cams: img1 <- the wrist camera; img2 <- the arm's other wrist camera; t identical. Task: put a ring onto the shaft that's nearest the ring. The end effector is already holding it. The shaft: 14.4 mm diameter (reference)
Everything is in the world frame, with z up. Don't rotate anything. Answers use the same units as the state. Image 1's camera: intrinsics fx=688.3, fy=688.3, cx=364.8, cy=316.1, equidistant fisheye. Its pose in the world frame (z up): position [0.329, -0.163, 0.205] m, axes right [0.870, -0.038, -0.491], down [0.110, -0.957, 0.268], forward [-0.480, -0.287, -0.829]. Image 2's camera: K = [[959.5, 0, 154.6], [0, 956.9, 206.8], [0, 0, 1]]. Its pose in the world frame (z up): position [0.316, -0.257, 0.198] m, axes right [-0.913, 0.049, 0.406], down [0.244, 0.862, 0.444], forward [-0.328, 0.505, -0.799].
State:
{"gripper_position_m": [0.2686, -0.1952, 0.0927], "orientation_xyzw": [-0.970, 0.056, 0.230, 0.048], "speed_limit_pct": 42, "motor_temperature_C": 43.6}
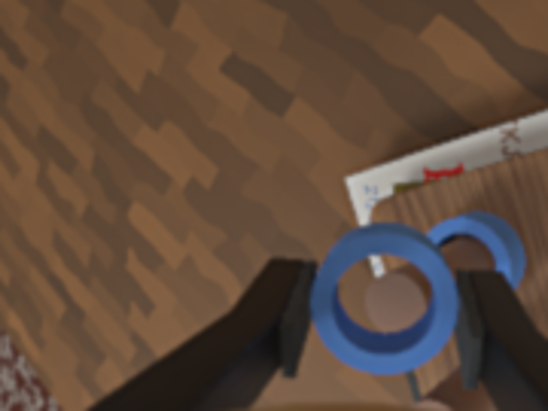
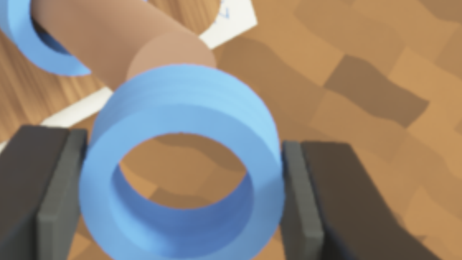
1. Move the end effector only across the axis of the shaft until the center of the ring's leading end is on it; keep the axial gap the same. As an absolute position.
[0.2657, -0.2018, 0.0927]

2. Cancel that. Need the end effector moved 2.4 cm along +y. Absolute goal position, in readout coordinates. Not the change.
[0.2686, -0.1712, 0.0927]
